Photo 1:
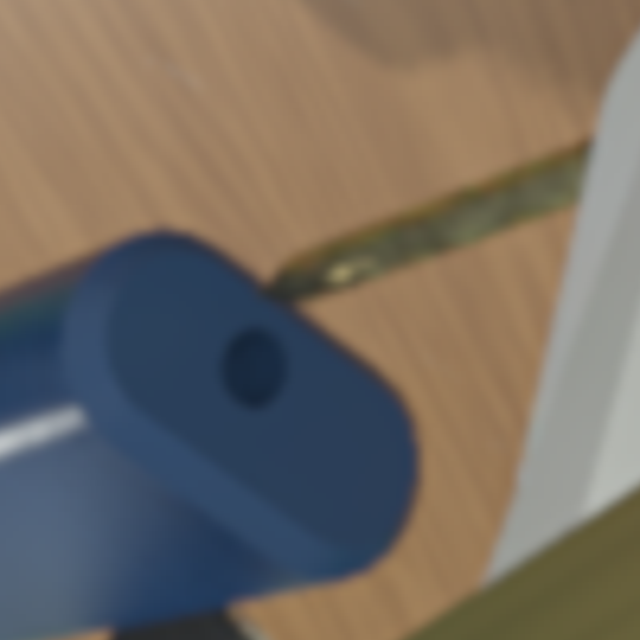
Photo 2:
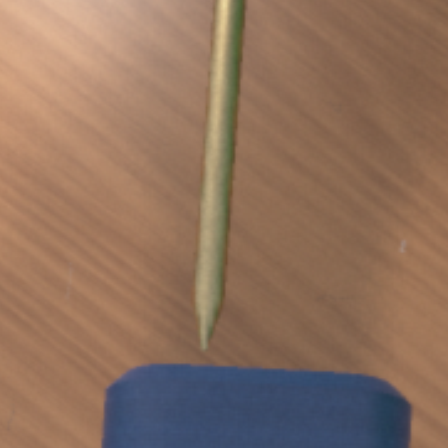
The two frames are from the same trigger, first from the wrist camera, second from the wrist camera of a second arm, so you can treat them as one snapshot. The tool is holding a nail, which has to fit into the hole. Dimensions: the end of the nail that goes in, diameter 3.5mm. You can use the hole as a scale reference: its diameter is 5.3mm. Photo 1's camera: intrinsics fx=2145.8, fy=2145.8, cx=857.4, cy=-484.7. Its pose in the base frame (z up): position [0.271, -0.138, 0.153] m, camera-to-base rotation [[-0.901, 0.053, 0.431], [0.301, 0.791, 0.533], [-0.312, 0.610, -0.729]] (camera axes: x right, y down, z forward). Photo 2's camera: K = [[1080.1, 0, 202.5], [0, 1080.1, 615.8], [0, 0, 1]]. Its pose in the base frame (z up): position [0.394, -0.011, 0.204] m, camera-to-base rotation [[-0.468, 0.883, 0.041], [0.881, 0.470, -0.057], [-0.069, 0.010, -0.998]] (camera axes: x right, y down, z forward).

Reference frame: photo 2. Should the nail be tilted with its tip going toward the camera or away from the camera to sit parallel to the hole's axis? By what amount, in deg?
away, 2°
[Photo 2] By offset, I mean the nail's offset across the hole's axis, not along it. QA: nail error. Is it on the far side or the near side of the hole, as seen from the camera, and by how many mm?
Far side, 3 mm
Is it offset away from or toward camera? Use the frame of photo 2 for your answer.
Away
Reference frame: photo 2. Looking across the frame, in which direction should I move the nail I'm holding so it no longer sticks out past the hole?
To the right.
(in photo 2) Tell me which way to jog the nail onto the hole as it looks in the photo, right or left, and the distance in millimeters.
Right, 4 millimeters
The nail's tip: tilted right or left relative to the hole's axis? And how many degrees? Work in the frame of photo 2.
left, 1°
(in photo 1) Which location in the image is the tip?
[259, 294]
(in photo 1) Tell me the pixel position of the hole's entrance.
[254, 367]
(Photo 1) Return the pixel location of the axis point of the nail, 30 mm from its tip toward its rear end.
[539, 188]
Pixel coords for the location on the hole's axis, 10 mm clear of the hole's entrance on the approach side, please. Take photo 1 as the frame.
[336, 341]
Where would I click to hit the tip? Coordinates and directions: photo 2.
[204, 350]
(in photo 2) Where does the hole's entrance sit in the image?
[239, 384]
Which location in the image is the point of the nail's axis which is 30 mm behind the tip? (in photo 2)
[224, 73]
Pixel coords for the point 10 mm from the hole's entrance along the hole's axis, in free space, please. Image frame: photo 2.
[245, 287]
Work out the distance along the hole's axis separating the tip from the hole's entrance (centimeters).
0.4 cm
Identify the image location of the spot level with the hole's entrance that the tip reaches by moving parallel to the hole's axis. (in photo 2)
[201, 388]
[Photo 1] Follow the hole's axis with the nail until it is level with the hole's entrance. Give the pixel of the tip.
[228, 305]
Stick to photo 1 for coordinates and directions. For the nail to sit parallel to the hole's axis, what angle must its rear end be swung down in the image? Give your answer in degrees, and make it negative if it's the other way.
1
